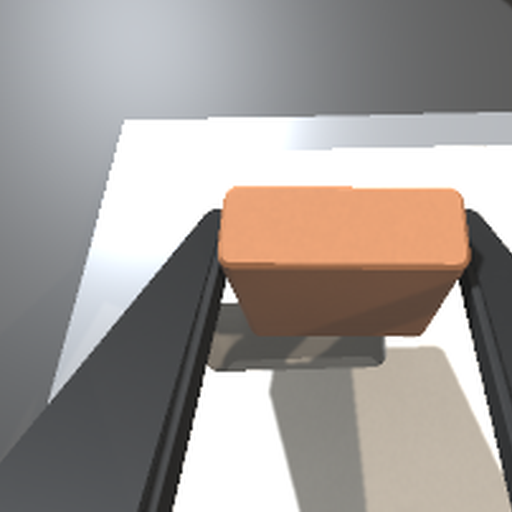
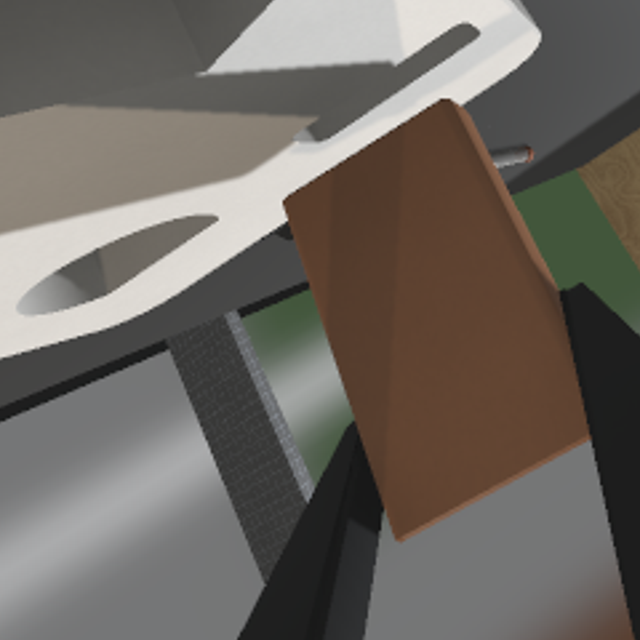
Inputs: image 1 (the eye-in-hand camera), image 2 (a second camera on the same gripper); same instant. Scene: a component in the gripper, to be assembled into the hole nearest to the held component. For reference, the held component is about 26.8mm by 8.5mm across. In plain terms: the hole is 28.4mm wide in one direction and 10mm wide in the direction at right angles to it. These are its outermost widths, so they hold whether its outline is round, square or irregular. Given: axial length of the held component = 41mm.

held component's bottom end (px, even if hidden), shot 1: (338, 305)
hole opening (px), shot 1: (297, 333)
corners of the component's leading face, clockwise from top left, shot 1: (256, 277), (419, 278), (423, 334), (252, 333)
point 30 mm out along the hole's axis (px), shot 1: (287, 238)
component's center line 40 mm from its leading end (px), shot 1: (344, 228)
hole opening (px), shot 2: (387, 85)
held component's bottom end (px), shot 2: (375, 155)
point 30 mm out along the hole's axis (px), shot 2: (503, 290)
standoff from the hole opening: 7 mm
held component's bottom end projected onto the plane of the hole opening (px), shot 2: (352, 113)
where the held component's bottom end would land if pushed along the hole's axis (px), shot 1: (338, 323)
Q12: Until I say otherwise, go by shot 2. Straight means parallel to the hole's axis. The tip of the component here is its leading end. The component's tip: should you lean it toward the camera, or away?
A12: toward
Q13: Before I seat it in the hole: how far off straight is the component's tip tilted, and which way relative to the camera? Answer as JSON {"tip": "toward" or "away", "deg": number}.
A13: {"tip": "away", "deg": 11}
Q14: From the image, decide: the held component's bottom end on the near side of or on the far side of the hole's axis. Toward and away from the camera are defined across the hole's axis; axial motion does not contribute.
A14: far side
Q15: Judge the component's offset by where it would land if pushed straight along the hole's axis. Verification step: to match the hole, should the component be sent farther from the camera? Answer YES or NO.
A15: NO
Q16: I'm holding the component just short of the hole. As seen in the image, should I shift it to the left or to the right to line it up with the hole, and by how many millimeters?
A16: To the right, 6 mm
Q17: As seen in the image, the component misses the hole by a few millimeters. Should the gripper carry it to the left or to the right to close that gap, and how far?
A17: To the right, 6 mm
